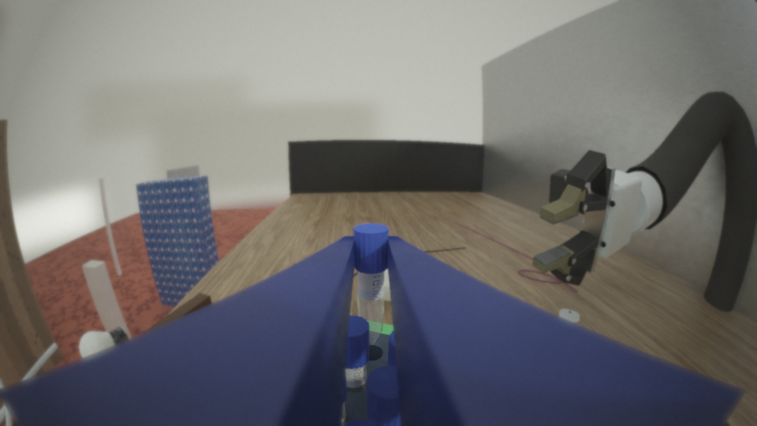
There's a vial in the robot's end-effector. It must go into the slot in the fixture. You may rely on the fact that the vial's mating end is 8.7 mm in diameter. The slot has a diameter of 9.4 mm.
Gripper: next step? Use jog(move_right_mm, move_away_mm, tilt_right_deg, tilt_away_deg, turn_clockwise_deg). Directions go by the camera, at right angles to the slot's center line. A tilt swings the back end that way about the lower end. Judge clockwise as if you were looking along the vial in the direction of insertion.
jog(0.0, 0.0, 0, 0, 0)
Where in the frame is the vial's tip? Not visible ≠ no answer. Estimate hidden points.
(371, 343)
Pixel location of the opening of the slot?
(371, 352)
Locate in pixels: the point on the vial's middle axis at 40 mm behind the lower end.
(371, 244)
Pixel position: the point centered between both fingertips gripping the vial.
(371, 246)
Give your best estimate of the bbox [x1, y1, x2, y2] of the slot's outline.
[358, 344, 383, 360]
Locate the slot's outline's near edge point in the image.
(371, 360)
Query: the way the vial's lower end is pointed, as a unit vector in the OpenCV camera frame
[0.00, 0.97, 0.25]
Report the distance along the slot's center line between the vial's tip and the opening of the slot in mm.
4.9 mm
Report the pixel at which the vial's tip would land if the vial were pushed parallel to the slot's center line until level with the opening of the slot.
(371, 352)
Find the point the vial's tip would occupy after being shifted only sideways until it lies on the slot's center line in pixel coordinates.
(371, 343)
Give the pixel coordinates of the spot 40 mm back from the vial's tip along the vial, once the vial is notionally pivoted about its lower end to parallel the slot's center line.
(371, 244)
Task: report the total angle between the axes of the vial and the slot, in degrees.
0°
